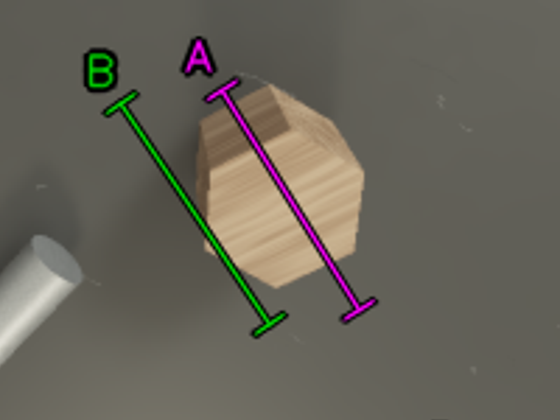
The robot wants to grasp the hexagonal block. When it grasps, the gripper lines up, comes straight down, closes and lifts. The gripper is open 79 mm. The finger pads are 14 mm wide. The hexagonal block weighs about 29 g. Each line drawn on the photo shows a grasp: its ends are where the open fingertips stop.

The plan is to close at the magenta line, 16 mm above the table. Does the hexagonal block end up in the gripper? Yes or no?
Yes
